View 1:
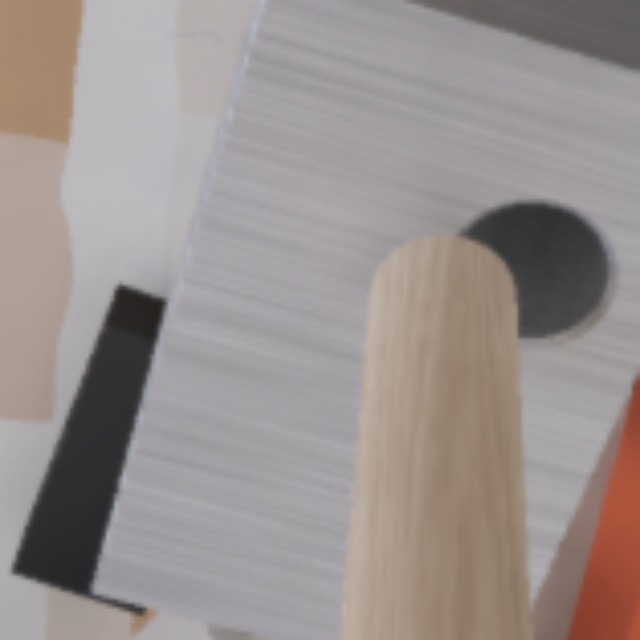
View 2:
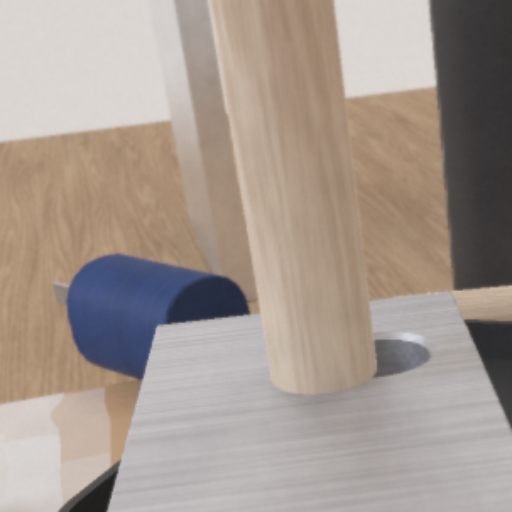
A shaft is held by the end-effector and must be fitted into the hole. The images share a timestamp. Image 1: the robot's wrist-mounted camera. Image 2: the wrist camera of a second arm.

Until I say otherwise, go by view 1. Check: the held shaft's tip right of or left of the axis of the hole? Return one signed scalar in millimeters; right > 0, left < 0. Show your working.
Tip at (443, 298), hole at (530, 276)
Gap along the axis ≈ 0.2 mm
Pushed straight in, it lands at (443, 298)
Its miss has a component of 87.8 px left
Scale that way ≈ 10.25 px/mm
Offset = 87.8 / 10.25 = 8.6 mm
Answer: -8.6

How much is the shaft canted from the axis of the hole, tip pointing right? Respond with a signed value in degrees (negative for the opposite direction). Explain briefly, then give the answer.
Tip at (443, 298)
30 mm back along its center line: (439, 482)
If it were straight, that would be at (439, 482)
The difference has a component of 0.0 px left
At about 11.86 px/mm, that's 0.0 / 11.86 = 0.0 mm
Its back end leans asin(0.0 / 30) = 0° that way
Answer: 0

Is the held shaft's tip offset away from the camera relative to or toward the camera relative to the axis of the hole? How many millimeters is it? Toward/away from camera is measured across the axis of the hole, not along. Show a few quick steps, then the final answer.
View 1: tip at (443, 298), hole at (530, 276)
View 2: tip at (324, 372), hole at (375, 353)
Let g be the gap along the axis, d the offset away from view 1's camera, and s the offset to the right in view 1
s ≈ -8.6 mm
In view 1 it looks 1.6 mm out along the axis: 0.51 g + 0.86 d + 0.04 s = 1.6
In view 2 it looks -1.8 mm out along the axis: 0.93 g - 0.34 d + 0.13 s = -1.8
Solving: g = 0.1 mm, d = 2.2 mm
Answer: 2.2 mm away
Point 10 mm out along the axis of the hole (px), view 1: (533, 331)
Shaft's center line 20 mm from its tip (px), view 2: (304, 228)
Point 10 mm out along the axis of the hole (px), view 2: (367, 285)
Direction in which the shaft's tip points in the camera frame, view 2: [0.07, 0.89, 0.45]
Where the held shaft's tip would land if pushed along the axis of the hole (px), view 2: (324, 373)

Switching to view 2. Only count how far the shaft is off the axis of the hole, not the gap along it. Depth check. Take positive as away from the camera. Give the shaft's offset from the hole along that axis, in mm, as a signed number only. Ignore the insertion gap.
-5.0
